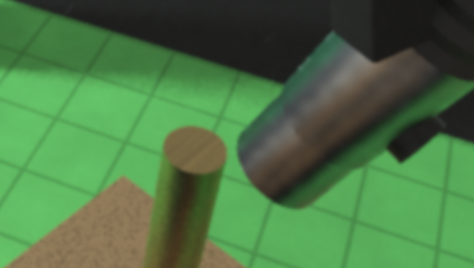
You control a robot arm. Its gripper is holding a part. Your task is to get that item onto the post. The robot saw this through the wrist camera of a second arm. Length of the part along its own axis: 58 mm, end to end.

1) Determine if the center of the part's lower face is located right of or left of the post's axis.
Right
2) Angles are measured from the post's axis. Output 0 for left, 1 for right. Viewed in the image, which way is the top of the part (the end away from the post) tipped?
1
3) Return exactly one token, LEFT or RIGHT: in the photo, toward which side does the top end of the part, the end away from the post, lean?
RIGHT
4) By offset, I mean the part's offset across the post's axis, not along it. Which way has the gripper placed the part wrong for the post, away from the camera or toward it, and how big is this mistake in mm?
Toward the camera, 2.4 mm.
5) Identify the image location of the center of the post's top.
(195, 149)
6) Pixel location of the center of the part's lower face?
(277, 166)
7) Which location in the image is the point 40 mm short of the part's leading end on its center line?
(443, 18)
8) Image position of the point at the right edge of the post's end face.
(226, 157)
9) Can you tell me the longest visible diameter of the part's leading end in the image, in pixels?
101 px
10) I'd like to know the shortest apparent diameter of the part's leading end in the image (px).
60 px
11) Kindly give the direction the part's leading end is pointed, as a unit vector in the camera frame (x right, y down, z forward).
[-0.45, 0.60, 0.66]
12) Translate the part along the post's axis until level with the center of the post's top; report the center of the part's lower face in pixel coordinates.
(273, 180)
